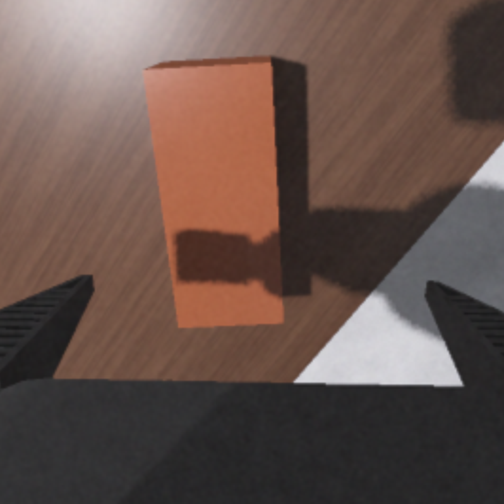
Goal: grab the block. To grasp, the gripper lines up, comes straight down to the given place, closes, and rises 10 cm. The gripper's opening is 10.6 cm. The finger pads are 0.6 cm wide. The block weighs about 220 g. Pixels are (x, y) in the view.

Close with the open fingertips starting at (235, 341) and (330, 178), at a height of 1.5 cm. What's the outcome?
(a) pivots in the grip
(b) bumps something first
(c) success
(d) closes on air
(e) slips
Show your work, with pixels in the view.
Way in: clear.
The fingers overlap it by 2.5 cm from their tips.
They meet a corner or a slope.
That's too steep for friction to hold.
Answer: e
